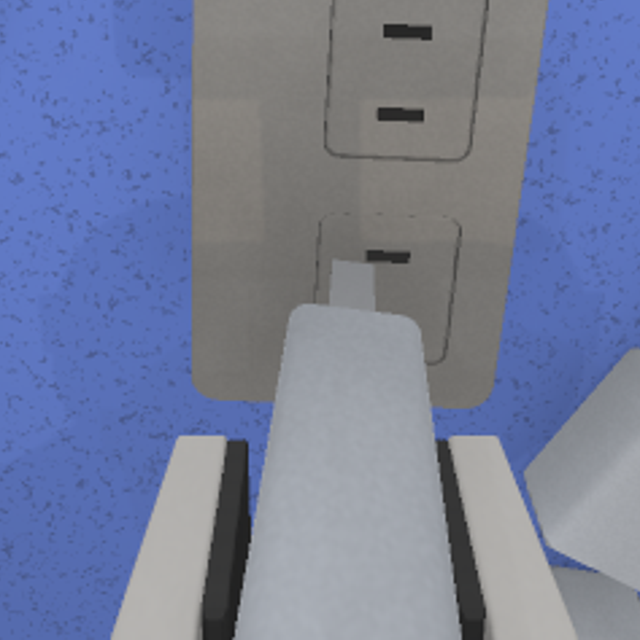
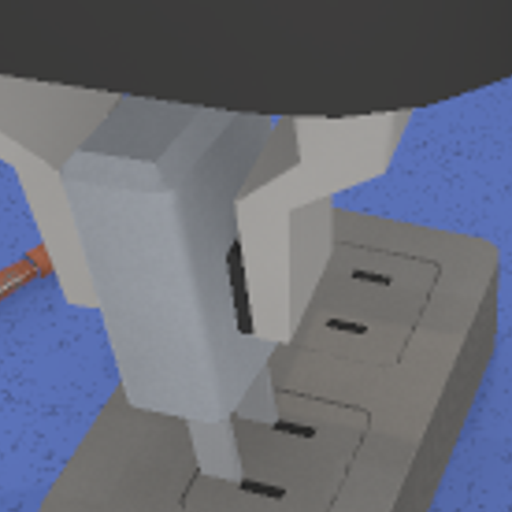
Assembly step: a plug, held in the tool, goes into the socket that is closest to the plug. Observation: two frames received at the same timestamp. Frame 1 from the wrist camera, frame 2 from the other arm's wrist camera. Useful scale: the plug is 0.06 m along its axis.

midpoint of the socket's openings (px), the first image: (384, 291)
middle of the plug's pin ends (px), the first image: (348, 301)
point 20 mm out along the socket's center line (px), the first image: (403, 406)
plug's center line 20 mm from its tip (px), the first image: (345, 412)
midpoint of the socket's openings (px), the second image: (278, 458)
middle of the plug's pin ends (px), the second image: (240, 447)
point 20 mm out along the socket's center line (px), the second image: (266, 367)
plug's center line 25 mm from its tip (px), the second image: (211, 321)
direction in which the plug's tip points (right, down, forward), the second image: [0.05, 0.72, 0.69]
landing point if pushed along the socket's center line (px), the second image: (241, 453)
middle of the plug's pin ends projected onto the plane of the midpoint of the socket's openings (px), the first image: (348, 294)
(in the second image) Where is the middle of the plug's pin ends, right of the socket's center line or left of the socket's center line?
left
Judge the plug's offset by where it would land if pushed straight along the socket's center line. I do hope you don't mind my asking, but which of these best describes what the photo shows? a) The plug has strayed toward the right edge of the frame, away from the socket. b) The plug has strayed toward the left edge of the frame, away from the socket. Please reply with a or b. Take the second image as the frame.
b
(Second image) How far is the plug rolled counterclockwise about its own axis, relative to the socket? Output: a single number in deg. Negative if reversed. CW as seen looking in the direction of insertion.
-2
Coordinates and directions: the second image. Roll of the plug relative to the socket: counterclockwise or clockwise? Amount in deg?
clockwise, 2°
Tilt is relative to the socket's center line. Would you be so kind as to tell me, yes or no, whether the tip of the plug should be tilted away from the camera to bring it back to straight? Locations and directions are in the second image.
Yes
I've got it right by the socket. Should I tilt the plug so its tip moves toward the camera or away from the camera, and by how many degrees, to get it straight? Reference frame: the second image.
Tip away from the camera, 5°
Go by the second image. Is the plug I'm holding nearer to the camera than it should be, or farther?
It's farther than it should be.
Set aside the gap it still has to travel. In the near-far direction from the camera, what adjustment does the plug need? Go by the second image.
Move it nearer the camera.
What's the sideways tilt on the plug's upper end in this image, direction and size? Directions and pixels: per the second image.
Left, 3°
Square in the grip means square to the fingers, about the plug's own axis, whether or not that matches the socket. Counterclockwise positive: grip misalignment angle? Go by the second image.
-5°
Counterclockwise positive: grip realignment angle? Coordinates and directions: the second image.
+5°
